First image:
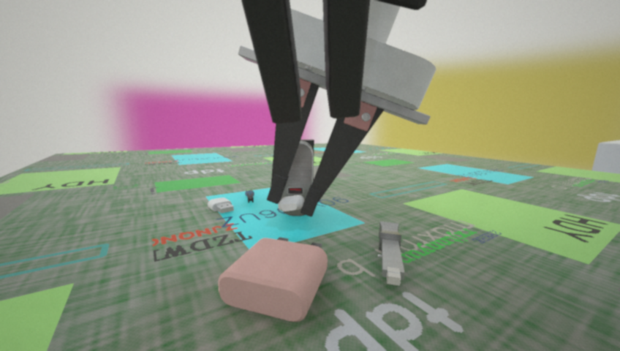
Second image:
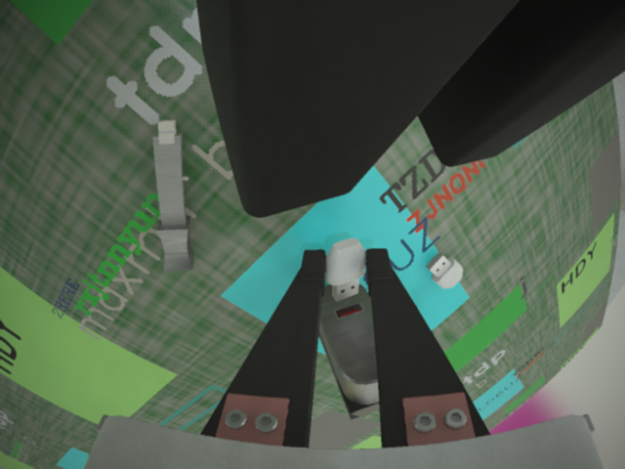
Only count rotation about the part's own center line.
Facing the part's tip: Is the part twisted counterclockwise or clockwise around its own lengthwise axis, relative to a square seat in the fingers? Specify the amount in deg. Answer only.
clockwise, 29.0 degrees
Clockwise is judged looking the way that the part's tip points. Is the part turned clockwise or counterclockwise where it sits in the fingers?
counterclockwise
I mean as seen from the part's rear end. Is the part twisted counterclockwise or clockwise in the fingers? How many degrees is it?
counterclockwise, 29.0 degrees
